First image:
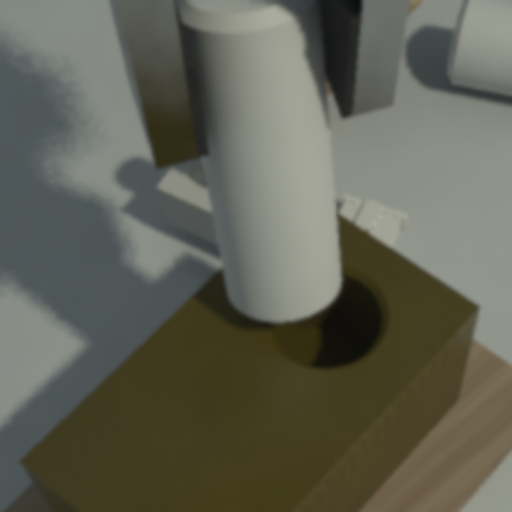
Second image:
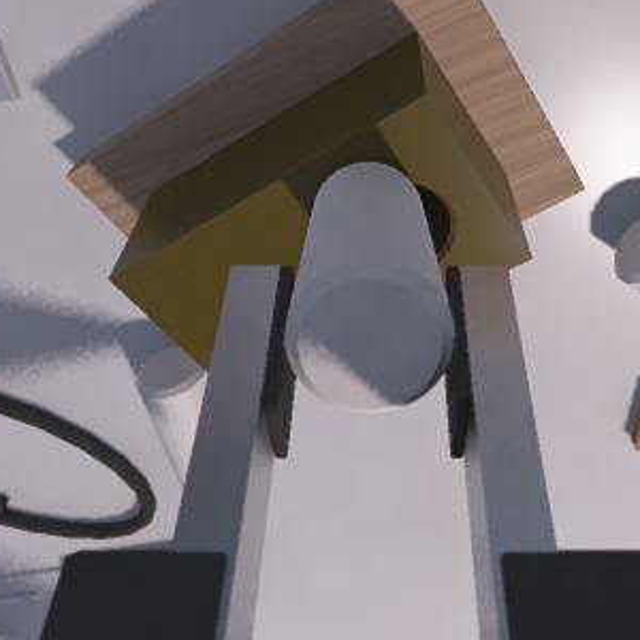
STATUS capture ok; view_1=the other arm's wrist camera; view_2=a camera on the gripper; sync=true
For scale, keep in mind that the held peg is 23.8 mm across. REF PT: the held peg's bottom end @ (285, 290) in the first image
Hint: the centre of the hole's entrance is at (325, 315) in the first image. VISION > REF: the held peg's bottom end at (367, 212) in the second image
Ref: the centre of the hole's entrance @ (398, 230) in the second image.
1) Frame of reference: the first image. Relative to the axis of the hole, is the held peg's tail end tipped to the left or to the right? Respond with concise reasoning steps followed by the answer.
Tip at (285, 290)
50 mm back along its center line: (253, 55)
If it were straight, that would be at (270, 105)
The difference has a component of 16.3 px to the left
At about 6.03 px/mm, that's 16.3 / 6.03 = 2.7 mm
Its tail end leans asin(2.7 / 50) = 3° that way, so its tip points to the right
So: Left
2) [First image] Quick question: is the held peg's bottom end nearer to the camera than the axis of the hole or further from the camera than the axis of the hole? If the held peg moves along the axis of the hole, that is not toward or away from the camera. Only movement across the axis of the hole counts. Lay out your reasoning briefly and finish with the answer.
The first image: tip at (285, 290), hole at (325, 315)
The second image: tip at (367, 212), hole at (398, 230)
Let g be the gap along the axis, d the offset away from the first image's camera, and s the offset to the right in the first image
s ≈ -8.2 mm
In the first image it looks 5.2 mm out along the axis: 0.57 g + 0.82 d + 0.03 s = 5.2
In the second image it looks -4.2 mm out along the axis: 0.56 g - 0.79 d + 0.26 s = -4.2
Solving: g = 2.9 mm, d = 4.6 mm
So: Further
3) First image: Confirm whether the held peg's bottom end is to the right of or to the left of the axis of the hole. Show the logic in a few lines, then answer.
Tip at (285, 290), hole at (325, 315)
Gap along the axis ≈ 2.8 mm
Pushed straight in, it lands at (285, 298)
Its miss has a component of 39.0 px to the left
Scale that way ≈ 4.73 px/mm
Offset = 39.0 / 4.73 = 8.2 mm
So: Left
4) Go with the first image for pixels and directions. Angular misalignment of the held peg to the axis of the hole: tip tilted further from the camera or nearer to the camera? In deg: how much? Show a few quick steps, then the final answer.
If it were straight, the held peg would be seen about 36° from end-on
It's seen about 51° from end-on
Its tail end leans 51 - 36 = 15° further from the camera, so its tip points nearer to the camera
So: 15 deg nearer
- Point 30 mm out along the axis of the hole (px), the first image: (324, 219)
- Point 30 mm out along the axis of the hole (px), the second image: (402, 318)
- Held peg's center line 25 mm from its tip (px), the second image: (368, 252)
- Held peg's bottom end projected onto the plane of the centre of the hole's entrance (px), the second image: (368, 206)
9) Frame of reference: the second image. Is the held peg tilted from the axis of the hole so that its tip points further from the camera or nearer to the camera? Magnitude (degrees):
16 deg further
